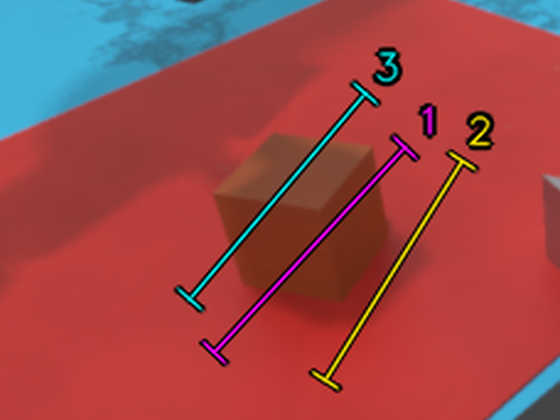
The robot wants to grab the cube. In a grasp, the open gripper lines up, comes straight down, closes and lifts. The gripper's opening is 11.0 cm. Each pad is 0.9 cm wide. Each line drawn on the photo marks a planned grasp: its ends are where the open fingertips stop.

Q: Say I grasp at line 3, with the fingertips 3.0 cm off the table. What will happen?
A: It's held firmly, and lifts cleanly.
